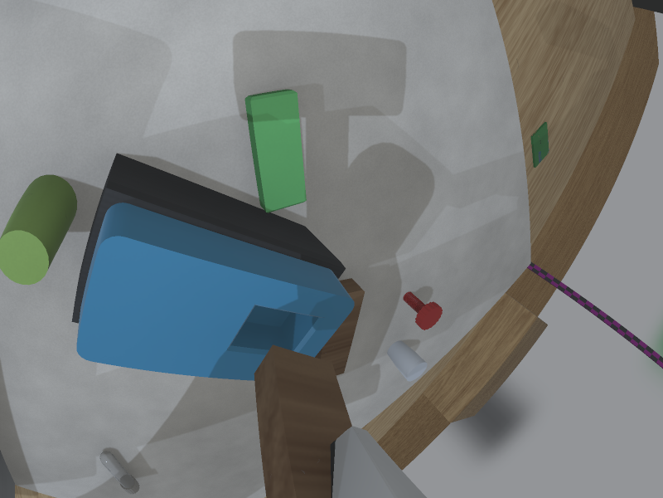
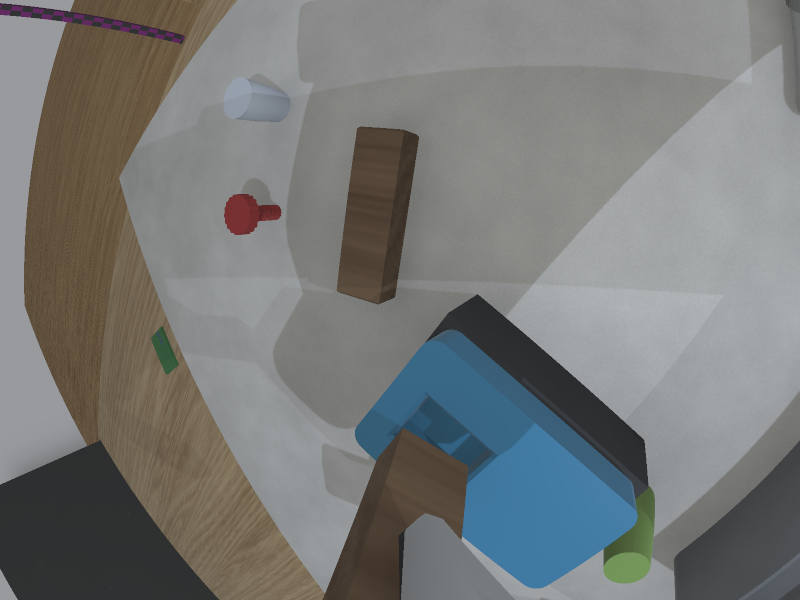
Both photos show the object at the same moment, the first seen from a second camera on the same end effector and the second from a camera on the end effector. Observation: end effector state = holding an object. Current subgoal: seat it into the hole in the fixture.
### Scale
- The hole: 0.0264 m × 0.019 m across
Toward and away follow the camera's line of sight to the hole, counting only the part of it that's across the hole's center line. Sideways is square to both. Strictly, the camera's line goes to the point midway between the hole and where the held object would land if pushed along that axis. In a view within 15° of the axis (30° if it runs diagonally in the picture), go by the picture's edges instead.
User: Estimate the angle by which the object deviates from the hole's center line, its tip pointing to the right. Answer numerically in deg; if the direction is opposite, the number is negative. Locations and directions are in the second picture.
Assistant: -16

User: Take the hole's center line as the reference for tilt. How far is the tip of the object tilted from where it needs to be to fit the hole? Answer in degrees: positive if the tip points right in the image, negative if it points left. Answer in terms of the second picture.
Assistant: -16°

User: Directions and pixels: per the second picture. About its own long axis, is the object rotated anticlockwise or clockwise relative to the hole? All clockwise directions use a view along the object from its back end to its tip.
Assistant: Anticlockwise

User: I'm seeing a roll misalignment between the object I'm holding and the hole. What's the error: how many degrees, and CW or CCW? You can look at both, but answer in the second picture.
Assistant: 2° CCW

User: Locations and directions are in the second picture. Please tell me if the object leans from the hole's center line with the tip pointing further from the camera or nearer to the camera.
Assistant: Nearer

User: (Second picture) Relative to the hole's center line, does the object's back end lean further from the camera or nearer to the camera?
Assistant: Further

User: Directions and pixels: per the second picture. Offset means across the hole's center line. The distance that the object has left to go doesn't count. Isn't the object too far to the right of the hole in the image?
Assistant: No

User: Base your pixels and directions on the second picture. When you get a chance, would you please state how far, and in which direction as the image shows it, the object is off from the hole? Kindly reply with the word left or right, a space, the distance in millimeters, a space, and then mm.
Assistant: left 1.4 mm

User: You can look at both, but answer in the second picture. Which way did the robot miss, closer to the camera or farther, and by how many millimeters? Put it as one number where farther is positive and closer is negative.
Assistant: -1.3 mm

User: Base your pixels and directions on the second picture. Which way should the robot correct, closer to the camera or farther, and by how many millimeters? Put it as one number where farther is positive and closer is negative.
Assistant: +1.3 mm

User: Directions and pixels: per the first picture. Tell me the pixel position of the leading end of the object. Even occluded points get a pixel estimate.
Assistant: [292, 366]

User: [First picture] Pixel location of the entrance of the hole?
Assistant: [277, 334]

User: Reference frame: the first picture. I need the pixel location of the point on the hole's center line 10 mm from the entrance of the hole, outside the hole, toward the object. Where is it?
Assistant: [287, 356]

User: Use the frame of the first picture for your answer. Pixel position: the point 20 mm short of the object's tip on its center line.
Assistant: [302, 416]

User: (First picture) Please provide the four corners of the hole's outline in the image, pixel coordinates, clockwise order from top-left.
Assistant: [256, 308], [320, 320], [293, 355], [231, 348]

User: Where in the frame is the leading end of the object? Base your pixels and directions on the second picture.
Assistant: [422, 460]

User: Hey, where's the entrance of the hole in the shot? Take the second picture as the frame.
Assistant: [439, 446]

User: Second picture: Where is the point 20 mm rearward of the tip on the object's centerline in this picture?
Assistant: [410, 512]

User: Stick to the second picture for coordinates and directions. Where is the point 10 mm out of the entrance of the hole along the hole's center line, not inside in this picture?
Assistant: [428, 461]

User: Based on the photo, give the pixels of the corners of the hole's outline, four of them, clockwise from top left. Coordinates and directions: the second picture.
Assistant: [425, 397], [491, 455], [452, 491], [391, 436]

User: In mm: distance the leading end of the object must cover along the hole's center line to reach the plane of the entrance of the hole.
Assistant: 13.1 mm

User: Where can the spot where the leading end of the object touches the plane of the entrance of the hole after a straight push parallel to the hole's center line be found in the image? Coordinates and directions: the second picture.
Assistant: [438, 441]

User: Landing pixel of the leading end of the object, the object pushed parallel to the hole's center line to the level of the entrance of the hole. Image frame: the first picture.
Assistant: [279, 337]

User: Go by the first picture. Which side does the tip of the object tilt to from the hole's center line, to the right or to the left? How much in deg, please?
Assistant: 11 degrees right

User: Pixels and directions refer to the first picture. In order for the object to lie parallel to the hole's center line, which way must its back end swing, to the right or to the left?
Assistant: Right
